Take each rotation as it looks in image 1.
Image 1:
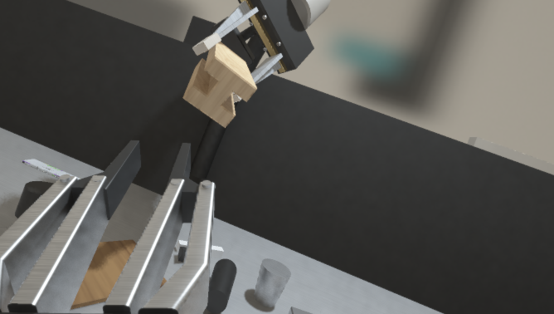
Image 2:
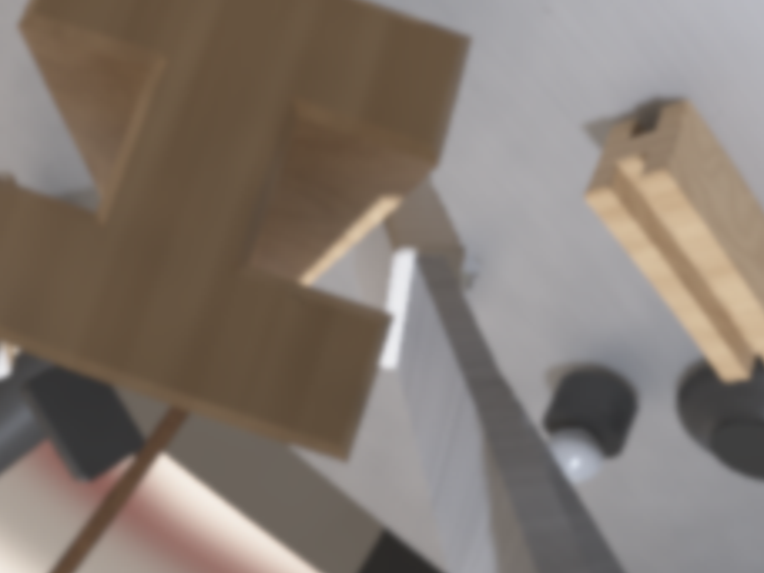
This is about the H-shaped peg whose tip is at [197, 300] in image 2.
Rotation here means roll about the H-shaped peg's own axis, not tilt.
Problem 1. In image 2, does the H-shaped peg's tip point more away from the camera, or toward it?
away
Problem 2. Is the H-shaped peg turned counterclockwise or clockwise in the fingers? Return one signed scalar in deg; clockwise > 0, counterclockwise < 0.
-21
